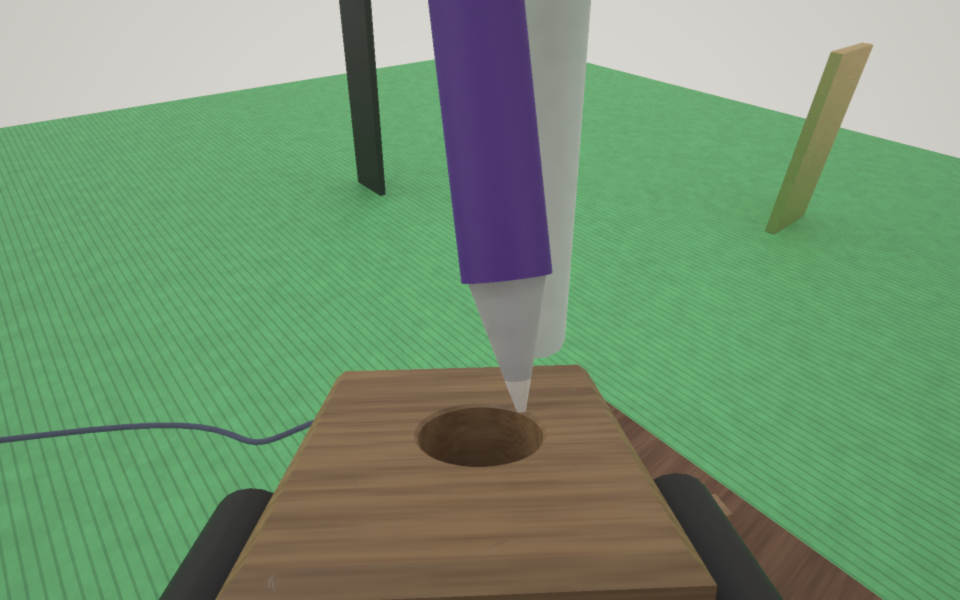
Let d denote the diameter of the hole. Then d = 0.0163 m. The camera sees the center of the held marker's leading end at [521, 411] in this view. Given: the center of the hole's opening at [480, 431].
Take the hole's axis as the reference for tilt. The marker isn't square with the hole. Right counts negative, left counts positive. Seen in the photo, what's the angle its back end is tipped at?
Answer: 6.0°
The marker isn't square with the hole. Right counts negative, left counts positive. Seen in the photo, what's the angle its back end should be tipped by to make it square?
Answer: -6.0°
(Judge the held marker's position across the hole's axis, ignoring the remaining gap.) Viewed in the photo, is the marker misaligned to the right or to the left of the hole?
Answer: Right
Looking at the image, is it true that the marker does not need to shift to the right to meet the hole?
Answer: Yes
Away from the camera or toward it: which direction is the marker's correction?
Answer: Toward the camera.
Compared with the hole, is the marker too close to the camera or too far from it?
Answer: Too far
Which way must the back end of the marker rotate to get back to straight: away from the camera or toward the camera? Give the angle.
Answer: Toward the camera, 8.8°
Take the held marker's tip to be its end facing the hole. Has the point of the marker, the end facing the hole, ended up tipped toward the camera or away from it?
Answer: Toward the camera
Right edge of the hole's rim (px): [543, 431]
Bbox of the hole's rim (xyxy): [417, 404, 543, 464]
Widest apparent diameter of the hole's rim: 125 px
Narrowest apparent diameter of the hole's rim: 60 px
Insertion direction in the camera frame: [0.02, 0.97, 0.25]
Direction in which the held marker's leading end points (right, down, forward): [0.11, 0.99, 0.09]
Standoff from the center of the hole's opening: 0.6 mm
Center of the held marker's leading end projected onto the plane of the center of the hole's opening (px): [521, 414]
